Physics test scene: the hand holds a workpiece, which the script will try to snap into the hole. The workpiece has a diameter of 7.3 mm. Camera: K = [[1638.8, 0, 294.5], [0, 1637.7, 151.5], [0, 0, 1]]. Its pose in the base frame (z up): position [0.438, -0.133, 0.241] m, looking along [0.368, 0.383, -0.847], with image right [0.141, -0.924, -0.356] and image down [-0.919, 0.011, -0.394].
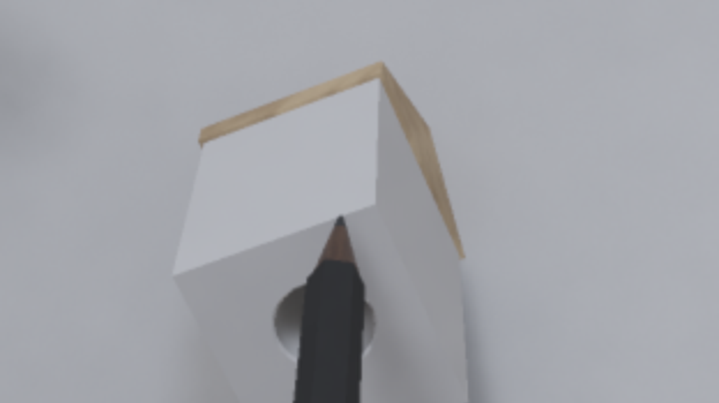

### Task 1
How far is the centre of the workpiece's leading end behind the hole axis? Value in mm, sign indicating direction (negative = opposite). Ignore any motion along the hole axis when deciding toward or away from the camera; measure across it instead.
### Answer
-17.9
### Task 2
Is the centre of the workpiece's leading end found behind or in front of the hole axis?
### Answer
in front
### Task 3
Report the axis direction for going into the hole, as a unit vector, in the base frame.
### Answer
[0.75, 0.28, -0.60]
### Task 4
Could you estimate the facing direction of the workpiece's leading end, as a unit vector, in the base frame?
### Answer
[0.75, 0.28, -0.60]
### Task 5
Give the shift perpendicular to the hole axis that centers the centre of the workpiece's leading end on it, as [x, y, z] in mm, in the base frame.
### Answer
[-11.9, 5.2, -12.4]
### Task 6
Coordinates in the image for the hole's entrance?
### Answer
x=324, y=326
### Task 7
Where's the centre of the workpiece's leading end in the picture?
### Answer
x=340, y=217
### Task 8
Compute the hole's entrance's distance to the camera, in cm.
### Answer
22.5 cm
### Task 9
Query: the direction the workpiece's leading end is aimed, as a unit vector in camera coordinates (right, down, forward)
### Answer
[0.06, -0.45, 0.89]
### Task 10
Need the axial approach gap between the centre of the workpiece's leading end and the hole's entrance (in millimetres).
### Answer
1.3
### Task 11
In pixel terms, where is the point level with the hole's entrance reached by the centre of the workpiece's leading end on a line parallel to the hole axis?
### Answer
x=341, y=212
